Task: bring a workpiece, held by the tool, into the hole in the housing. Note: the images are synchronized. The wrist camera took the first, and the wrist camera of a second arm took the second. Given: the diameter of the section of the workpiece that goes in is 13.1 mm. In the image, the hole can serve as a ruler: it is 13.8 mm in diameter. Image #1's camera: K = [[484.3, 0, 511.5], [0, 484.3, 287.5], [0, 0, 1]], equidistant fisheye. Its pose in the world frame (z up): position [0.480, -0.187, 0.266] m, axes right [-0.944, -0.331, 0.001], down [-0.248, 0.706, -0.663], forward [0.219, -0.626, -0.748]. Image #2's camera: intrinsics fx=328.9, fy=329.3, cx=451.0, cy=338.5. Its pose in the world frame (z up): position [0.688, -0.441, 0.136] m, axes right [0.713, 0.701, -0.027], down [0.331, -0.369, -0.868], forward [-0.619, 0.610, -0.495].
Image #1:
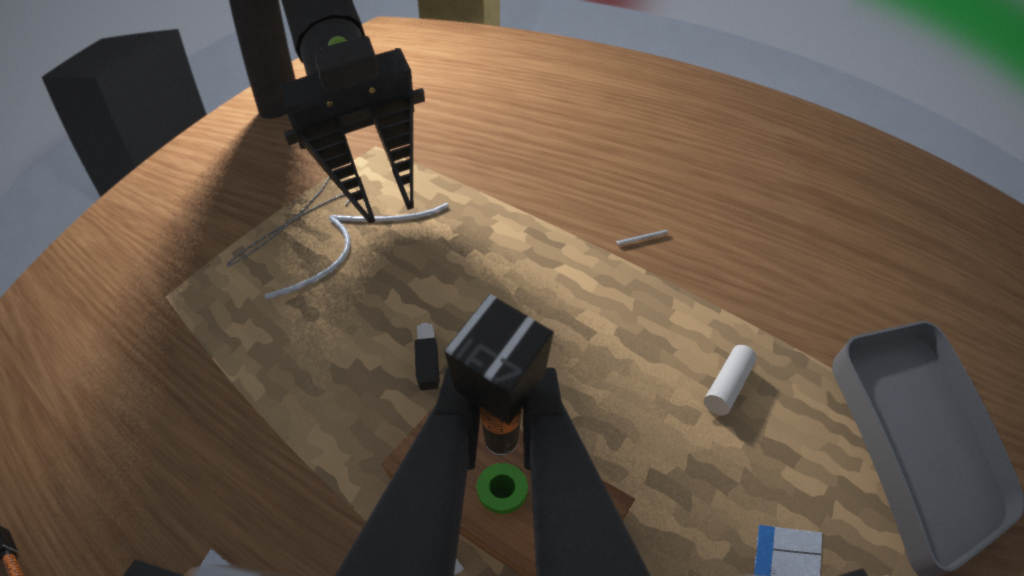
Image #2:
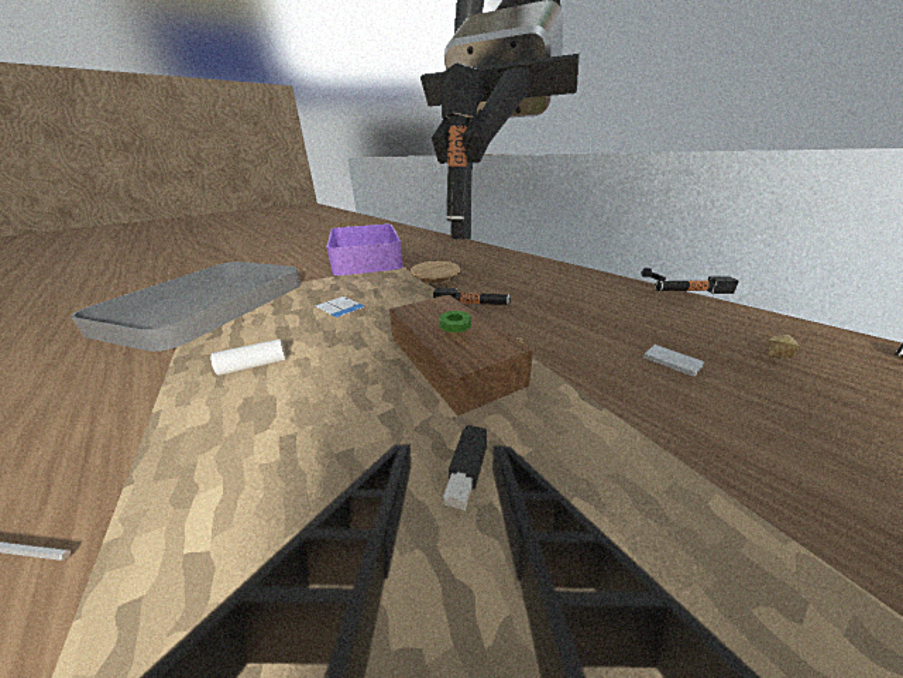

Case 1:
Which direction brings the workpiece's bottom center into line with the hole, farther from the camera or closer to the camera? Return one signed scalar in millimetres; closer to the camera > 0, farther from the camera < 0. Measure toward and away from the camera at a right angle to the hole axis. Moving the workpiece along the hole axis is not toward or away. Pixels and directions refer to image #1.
-5.7
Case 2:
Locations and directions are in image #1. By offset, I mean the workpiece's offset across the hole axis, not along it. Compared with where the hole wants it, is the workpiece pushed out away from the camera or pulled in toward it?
Pulled in
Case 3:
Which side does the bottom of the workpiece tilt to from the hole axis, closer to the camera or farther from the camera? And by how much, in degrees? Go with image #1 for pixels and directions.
Farther, 10.4 degrees
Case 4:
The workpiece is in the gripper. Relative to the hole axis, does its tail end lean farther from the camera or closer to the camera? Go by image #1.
Closer
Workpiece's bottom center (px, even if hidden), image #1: [501, 439]
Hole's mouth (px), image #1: [502, 486]
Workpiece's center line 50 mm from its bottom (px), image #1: [500, 400]
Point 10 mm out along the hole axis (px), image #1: [501, 480]
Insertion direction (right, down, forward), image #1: [0.00, 0.66, 0.75]
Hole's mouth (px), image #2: [455, 317]
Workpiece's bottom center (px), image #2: [454, 221]
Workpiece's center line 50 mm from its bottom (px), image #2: [457, 144]
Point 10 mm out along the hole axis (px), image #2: [454, 306]
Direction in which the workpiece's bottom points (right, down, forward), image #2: [-0.04, 0.94, 0.34]
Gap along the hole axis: 76.3 mm
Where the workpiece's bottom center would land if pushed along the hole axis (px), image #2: [456, 314]
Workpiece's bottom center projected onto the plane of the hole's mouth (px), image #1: [504, 496]
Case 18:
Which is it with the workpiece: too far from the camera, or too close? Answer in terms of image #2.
Too far from the camera, 5.6 mm.
